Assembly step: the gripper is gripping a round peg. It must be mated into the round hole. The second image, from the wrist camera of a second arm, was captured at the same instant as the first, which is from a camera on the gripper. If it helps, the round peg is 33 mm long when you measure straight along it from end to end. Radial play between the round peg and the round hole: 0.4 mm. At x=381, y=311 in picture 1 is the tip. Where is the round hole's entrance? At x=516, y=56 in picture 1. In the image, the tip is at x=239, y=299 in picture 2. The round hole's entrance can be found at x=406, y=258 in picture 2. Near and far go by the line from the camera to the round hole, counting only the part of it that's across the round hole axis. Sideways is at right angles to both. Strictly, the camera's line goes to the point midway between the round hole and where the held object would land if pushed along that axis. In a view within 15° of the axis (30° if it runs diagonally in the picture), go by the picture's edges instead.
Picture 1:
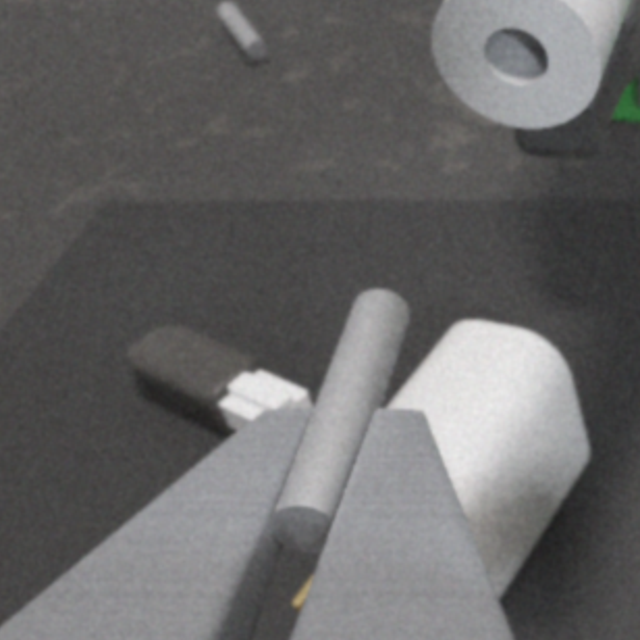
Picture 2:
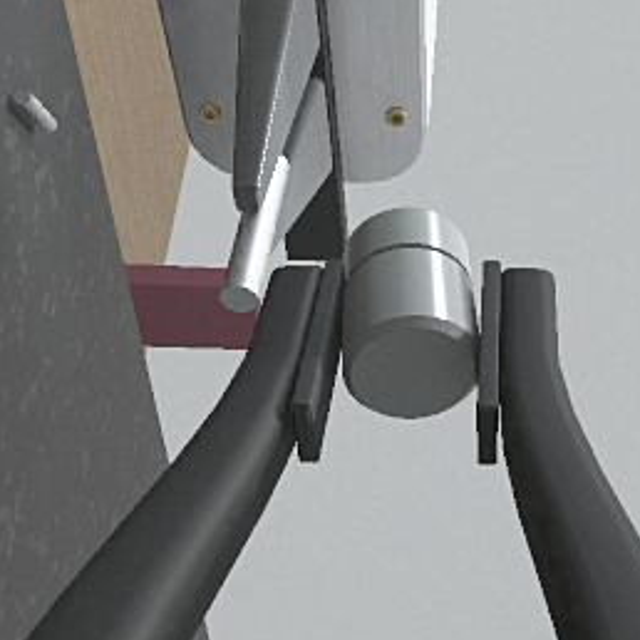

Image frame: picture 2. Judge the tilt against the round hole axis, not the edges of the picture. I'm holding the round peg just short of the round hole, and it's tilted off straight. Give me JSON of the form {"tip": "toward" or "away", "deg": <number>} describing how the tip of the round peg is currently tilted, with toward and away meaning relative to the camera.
{"tip": "away", "deg": 8}
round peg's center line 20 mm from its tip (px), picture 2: x=260, y=214
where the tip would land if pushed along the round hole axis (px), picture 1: x=414, y=244
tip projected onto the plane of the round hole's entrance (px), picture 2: x=231, y=349
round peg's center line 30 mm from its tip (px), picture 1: x=314, y=503
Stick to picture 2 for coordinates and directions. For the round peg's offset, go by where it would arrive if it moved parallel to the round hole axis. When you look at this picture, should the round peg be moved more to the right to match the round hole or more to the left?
right
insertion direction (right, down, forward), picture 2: [0.12, 0.58, -0.81]
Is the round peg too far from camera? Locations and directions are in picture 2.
Yes
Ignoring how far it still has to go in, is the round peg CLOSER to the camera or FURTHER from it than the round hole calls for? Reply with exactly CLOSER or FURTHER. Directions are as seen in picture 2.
FURTHER
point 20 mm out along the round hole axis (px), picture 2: x=401, y=182
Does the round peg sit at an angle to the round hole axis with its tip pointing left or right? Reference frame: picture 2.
left
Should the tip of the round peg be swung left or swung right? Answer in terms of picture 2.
It should be swung right.
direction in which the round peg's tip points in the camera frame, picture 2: [0.02, 0.68, -0.73]
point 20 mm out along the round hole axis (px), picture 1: x=462, y=173
